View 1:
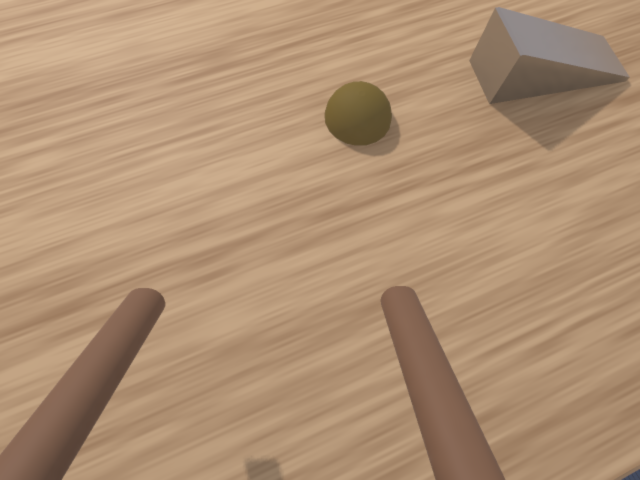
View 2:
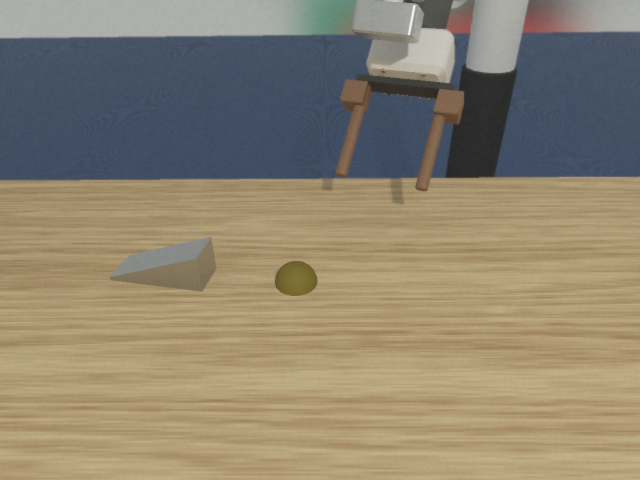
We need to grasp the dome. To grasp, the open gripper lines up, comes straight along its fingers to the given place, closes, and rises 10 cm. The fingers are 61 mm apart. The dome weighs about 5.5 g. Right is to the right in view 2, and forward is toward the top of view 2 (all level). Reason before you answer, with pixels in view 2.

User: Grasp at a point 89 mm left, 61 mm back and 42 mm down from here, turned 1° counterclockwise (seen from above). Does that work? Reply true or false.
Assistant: Open fingertips: (239, 256) and (308, 273)
Their height above the table: 3 mm
Way in: a finger hits the dome at (310, 267).
Answer: false
